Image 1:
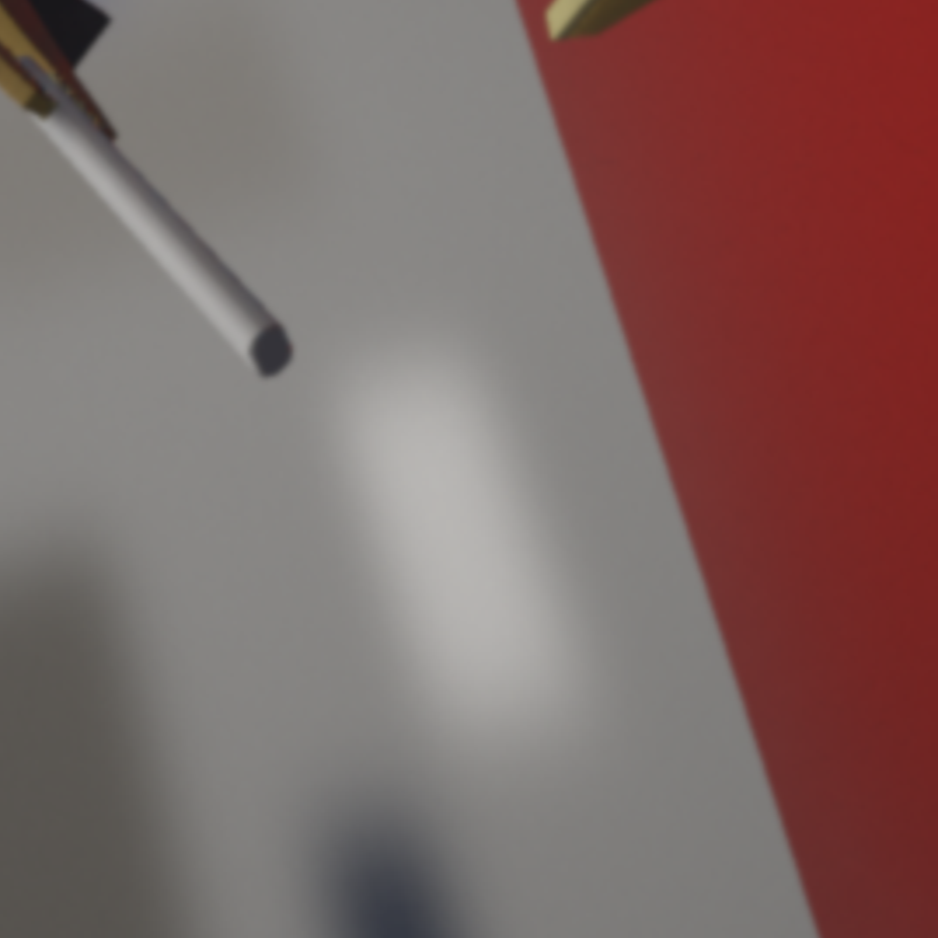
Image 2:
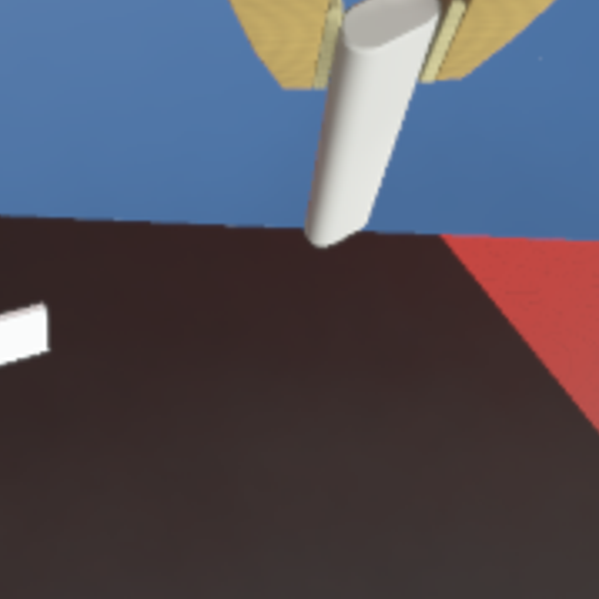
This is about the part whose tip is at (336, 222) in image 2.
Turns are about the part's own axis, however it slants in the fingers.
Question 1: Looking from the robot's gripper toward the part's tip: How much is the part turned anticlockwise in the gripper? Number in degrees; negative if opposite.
23.5
